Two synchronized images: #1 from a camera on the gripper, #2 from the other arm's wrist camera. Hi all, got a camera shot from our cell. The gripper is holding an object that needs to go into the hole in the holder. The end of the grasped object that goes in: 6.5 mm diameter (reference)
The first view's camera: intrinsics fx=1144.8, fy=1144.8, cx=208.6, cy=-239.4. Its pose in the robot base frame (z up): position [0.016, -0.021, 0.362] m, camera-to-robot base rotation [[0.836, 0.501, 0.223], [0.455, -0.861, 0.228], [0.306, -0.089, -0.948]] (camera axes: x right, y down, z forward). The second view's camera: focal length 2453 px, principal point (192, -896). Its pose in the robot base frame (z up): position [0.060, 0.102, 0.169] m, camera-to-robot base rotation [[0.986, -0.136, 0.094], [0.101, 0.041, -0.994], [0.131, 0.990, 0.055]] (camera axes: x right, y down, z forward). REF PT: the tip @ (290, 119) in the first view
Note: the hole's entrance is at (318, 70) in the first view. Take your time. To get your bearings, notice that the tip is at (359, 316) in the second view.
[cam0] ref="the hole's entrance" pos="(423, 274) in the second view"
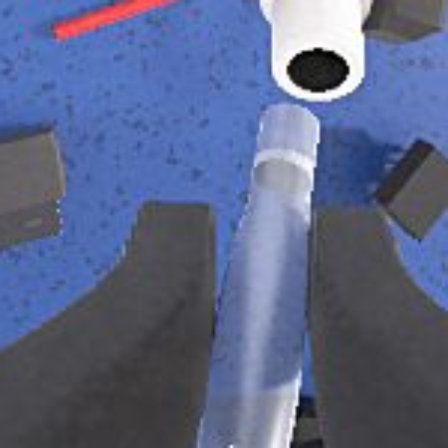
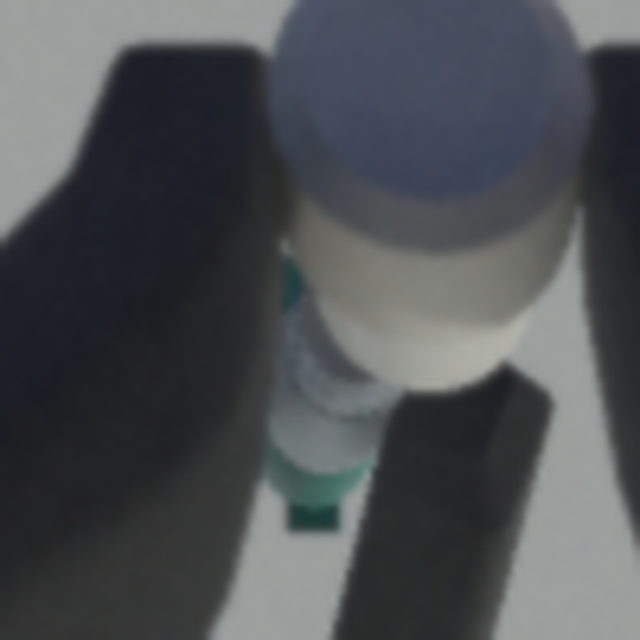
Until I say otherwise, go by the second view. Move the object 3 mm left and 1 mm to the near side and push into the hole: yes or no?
No. That move goes the wrong way. Tilt the object's tail end 4 degrees right and 10 degrees to the near side, pivoting on its tip. Shift the object 3 mm right and 1 mm to the near side. Then push it straight in.
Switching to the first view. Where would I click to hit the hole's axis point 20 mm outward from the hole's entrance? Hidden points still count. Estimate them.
(323, 217)
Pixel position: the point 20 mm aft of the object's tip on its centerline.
(264, 295)
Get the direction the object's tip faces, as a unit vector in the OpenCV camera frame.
[0.18, -0.63, 0.76]
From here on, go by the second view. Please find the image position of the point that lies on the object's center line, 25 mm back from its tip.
(333, 382)
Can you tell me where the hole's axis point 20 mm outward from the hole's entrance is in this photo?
(420, 404)
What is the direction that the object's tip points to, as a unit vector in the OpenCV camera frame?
[0.01, -0.57, -0.82]
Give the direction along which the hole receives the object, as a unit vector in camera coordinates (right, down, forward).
[-0.06, -0.70, -0.71]
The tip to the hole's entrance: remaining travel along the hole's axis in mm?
8 mm
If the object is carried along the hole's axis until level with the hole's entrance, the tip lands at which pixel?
(357, 260)
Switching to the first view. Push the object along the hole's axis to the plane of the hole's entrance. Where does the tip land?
(290, 65)
